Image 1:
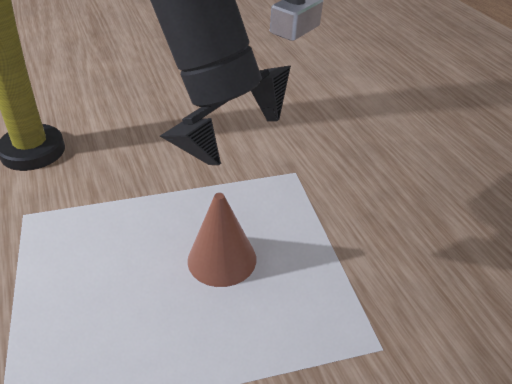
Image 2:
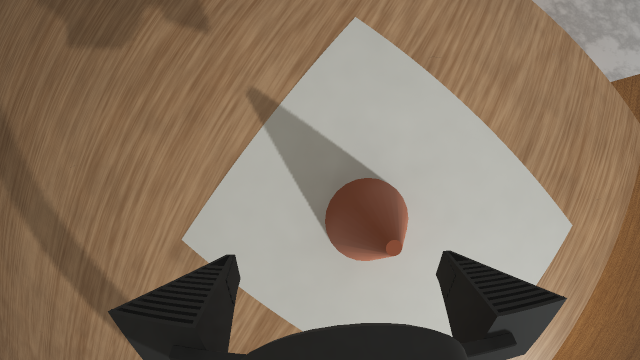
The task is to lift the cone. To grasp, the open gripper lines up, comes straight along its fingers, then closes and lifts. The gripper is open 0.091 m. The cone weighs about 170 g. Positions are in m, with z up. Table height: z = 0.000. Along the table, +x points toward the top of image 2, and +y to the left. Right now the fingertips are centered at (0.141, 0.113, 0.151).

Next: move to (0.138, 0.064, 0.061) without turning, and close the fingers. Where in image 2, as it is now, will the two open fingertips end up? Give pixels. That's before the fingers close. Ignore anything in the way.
(337, 231) and (452, 227)

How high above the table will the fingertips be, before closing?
0.061 m

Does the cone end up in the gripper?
Yes

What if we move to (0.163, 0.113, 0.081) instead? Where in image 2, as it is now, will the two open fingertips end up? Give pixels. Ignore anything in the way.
(264, 199) and (400, 198)

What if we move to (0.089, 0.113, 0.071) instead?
(270, 296) and (391, 294)
